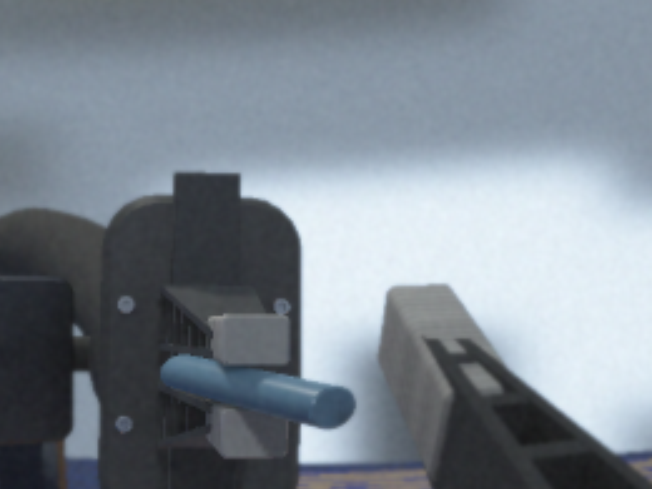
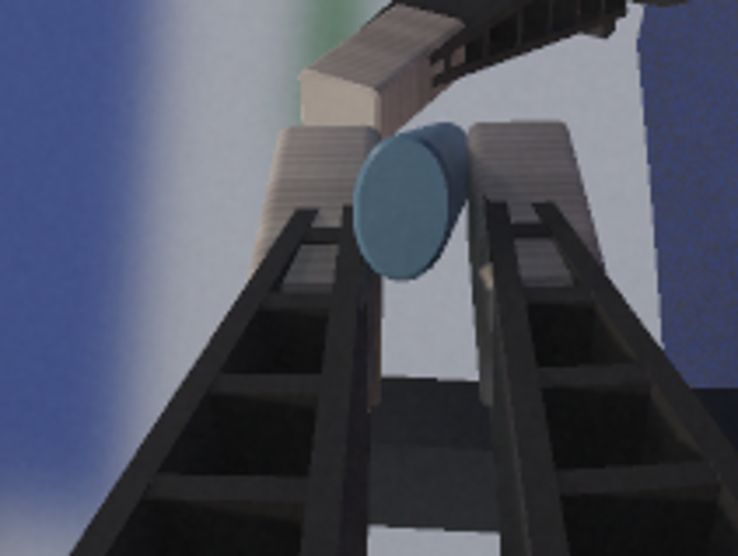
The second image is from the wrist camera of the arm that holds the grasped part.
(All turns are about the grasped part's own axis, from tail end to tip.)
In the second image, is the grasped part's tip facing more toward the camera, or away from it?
Away
